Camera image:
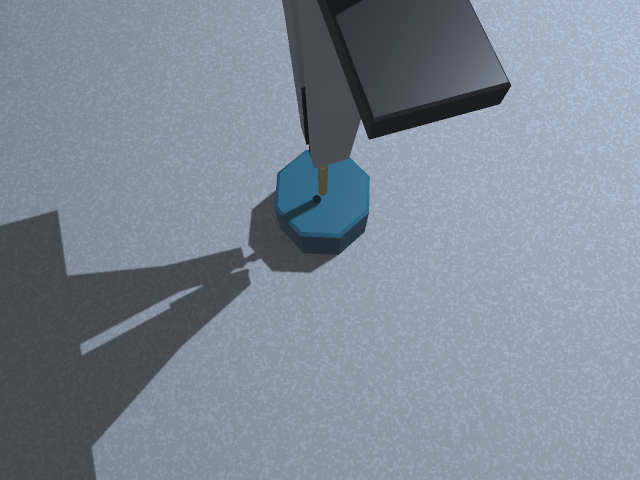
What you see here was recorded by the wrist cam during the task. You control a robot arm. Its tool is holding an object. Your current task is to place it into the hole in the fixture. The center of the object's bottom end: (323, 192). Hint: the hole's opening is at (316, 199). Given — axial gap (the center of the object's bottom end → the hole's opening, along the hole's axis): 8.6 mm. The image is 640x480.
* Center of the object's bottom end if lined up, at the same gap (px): (316, 193)
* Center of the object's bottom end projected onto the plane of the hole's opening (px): (323, 198)
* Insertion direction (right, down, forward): [0.01, 0.30, 0.96]
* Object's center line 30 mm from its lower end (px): (322, 167)
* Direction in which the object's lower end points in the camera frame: [0.00, 0.30, 0.95]
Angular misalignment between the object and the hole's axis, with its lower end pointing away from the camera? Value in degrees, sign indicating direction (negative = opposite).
-0.1
